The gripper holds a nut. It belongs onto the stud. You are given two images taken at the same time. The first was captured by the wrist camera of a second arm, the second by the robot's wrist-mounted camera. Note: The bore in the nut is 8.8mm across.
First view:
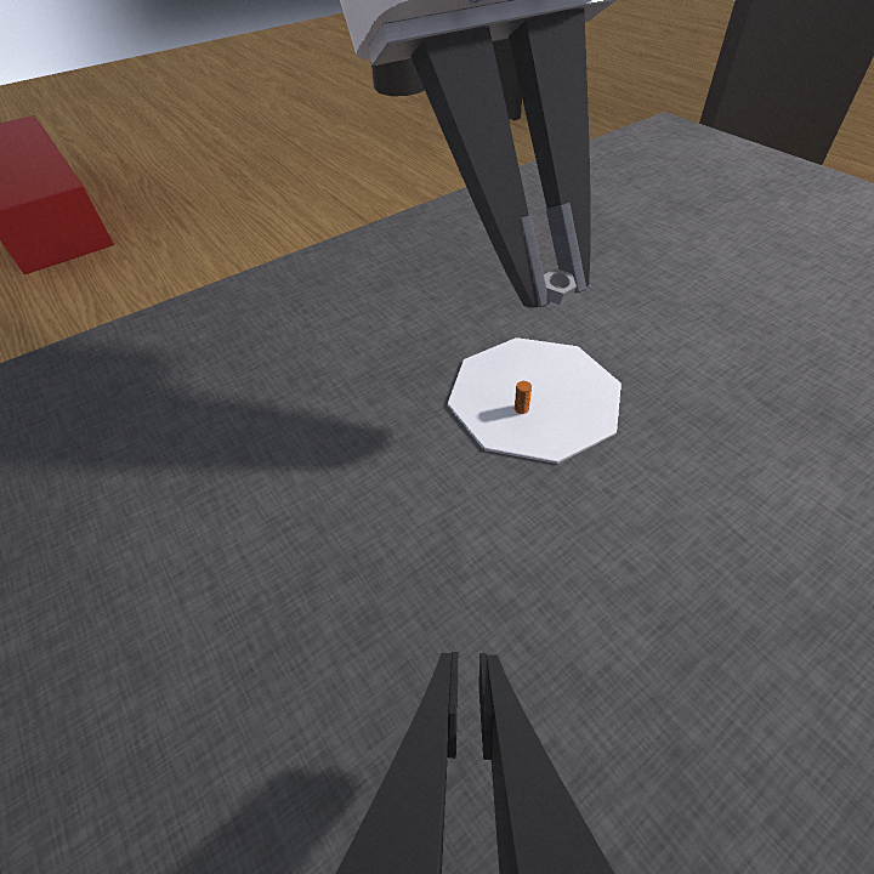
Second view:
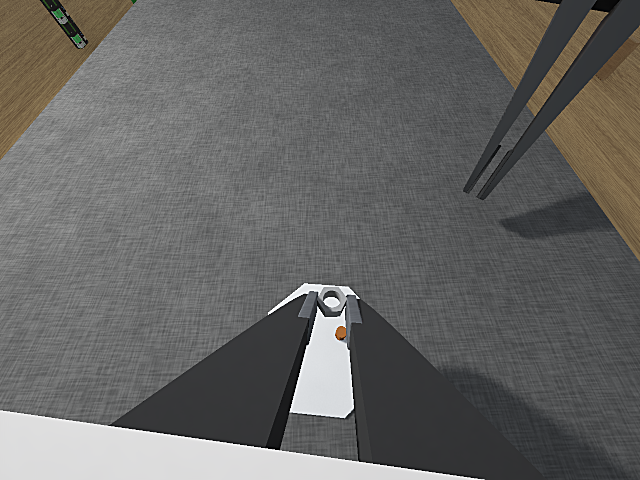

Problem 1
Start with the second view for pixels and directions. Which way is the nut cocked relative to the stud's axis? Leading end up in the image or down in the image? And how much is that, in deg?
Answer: Down, 11.0°

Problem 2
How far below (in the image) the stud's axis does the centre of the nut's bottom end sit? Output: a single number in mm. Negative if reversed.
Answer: -5

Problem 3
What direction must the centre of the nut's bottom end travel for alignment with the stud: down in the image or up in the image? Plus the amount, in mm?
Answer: Down, 5 mm

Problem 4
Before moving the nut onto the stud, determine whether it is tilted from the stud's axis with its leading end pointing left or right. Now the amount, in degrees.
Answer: Left, 1.5°

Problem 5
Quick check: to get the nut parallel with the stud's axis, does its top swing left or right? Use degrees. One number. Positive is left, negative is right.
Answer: 1.5

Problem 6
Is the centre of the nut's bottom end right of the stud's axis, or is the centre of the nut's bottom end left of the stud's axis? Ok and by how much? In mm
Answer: Left, 8 mm

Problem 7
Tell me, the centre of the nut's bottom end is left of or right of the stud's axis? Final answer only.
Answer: Left
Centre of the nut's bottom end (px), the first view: (555, 292)
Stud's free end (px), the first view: (524, 385)
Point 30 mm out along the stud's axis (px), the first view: (529, 338)
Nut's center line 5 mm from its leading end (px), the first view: (558, 284)
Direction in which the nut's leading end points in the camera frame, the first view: [-0.05, 0.50, 0.86]
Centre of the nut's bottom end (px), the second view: (331, 304)
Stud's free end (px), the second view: (341, 331)
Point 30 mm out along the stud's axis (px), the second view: (344, 324)
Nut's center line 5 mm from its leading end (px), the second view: (331, 300)
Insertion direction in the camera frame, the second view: [0.02, 0.48, 0.88]
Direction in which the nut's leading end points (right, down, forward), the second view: [0.00, 0.64, 0.77]
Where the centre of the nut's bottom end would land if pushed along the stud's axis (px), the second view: (330, 323)
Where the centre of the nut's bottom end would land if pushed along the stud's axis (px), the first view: (542, 385)

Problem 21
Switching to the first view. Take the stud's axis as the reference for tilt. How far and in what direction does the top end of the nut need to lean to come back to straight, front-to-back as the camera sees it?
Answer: 8.9° away from the camera

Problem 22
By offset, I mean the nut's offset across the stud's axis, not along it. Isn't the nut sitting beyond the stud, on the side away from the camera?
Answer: Yes
